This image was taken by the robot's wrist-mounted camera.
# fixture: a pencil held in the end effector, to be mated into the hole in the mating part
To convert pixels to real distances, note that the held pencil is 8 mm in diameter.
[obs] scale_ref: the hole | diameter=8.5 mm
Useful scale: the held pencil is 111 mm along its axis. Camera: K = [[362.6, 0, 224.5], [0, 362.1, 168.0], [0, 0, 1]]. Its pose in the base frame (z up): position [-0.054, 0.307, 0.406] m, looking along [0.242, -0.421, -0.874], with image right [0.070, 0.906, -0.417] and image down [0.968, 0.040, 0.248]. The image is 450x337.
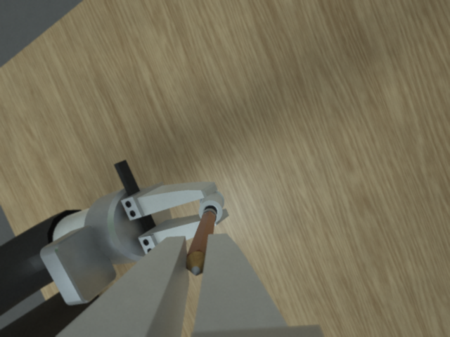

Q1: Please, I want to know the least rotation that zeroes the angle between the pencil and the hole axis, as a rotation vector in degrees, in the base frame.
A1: [0, 5, -2]

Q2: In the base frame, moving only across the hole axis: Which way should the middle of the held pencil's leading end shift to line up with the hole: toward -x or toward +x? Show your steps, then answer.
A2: Move to the right ≈ -0.1 mm, along [0.07, 0.90, -0.43]
Move toward the bottom of the picture ≈ 2.8 mm, along [0.99, 0.00, 0.16]
x: -0.1 × 0.07 + 2.8 × 0.99 = 2.8 mm
So: +x

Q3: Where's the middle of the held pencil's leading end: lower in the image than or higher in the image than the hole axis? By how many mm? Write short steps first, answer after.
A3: Leading end at (209, 215), hole at (210, 212)
Gap along the axis ≈ 20.6 mm
Pushed straight in, it lands at (210, 207)
Its miss has a component of 4.4 px toward the top of the picture
Scale that way ≈ 1.56 px/mm
Offset = 4.4 / 1.56 = 2.8 mm
So: 2.8 mm higher

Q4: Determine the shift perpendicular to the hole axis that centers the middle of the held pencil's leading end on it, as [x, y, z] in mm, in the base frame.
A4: [2.8, -0.1, 0.5]

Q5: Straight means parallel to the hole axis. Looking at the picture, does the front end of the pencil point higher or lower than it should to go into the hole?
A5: lower

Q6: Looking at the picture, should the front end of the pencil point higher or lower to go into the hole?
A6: higher

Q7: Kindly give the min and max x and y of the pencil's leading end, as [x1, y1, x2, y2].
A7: [204, 209, 214, 220]

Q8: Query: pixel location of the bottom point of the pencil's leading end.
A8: (209, 220)

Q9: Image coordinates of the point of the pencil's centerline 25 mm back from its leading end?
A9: (207, 222)

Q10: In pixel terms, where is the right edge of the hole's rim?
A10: (217, 212)

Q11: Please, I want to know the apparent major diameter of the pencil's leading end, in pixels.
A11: 10

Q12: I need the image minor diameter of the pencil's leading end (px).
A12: 10

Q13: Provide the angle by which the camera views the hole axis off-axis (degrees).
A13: 13

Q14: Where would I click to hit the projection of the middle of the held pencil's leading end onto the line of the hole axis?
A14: (209, 219)

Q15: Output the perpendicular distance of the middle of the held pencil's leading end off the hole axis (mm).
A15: 2.8
